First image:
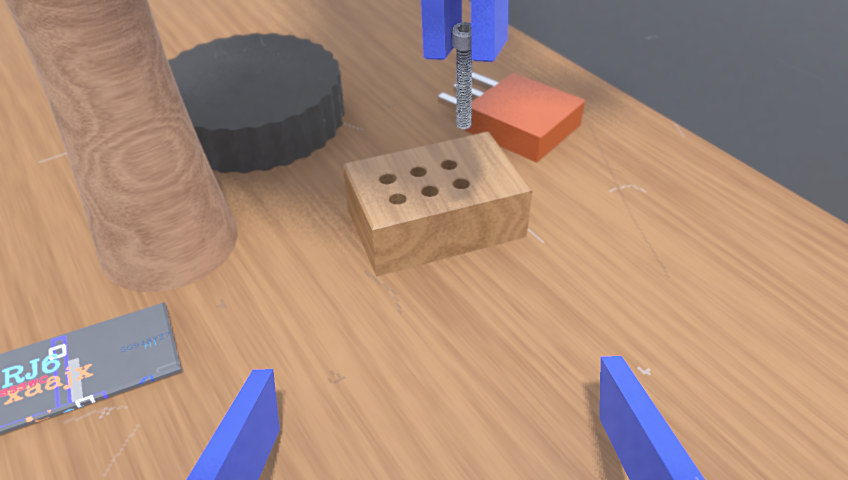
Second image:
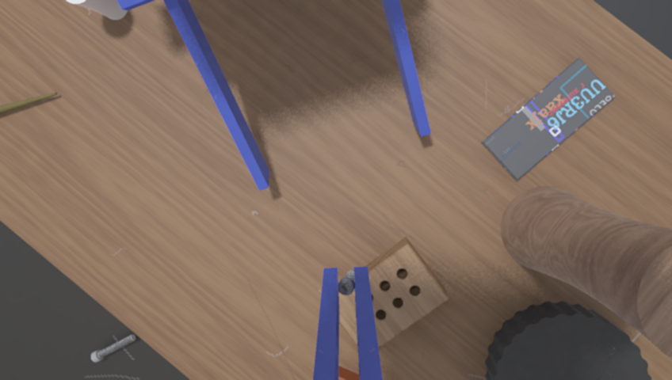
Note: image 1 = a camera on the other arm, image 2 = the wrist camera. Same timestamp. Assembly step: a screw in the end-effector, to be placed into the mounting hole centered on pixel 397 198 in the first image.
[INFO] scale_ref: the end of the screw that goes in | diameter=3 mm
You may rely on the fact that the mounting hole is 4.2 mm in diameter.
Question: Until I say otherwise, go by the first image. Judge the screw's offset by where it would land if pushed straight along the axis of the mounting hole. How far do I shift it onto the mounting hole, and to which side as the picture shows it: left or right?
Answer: 14 mm to the left
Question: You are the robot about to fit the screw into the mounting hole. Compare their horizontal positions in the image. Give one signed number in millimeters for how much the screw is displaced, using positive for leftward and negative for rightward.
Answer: -14 mm
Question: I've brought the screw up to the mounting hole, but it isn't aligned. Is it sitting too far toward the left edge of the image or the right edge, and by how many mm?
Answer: The right edge, 14 mm
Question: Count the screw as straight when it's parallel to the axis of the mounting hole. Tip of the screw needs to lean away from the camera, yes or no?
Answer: No
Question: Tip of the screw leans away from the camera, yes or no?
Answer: Yes
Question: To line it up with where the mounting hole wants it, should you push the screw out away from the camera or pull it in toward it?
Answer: Push out
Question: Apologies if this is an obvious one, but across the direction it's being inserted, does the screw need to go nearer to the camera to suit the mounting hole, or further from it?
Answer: further
